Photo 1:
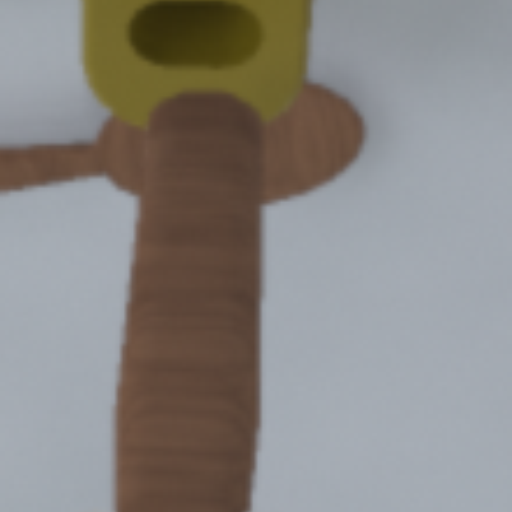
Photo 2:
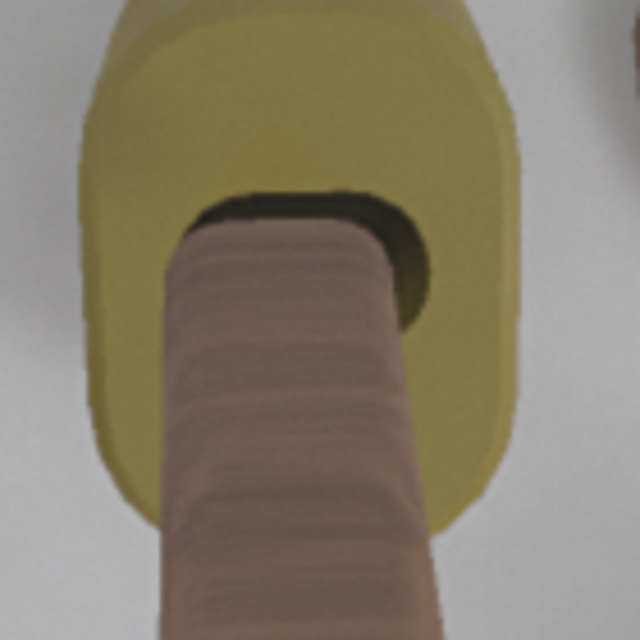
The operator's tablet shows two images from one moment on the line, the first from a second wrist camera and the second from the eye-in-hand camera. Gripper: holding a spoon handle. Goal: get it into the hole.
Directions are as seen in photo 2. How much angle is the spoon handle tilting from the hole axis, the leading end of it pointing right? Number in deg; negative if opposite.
-1
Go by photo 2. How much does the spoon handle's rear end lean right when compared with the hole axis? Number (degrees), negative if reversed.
1
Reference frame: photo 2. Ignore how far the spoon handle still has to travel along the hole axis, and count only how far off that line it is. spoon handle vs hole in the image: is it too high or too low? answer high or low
high
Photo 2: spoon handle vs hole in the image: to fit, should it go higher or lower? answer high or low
low
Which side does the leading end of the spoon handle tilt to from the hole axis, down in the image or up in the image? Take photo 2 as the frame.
up
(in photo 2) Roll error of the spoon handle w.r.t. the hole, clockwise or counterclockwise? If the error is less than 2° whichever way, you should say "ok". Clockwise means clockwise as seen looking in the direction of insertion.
ok
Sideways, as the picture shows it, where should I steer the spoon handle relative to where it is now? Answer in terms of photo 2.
Further right
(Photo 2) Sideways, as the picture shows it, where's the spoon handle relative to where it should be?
Too far left
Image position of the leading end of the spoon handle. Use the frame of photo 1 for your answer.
[206, 107]
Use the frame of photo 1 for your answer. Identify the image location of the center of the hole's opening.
[195, 34]
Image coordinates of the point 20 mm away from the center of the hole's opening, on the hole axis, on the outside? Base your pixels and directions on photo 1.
[191, 148]
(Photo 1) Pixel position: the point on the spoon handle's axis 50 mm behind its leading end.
[188, 394]
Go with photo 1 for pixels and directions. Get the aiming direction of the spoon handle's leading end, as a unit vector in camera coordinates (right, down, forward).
[0.03, -0.55, 0.83]
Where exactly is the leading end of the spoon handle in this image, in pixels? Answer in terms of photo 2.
[275, 256]
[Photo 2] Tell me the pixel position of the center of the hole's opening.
[301, 275]
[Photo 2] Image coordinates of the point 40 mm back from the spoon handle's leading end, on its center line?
[297, 577]
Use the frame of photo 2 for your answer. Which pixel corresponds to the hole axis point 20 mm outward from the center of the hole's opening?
[305, 357]
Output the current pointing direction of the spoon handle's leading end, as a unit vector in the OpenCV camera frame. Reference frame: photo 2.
[-0.01, -0.57, 0.82]
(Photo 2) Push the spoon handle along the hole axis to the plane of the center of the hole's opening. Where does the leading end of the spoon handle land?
[275, 222]
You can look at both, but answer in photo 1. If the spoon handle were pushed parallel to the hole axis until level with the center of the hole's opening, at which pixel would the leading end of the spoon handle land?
[207, 56]
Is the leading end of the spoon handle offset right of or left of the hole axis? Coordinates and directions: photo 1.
right
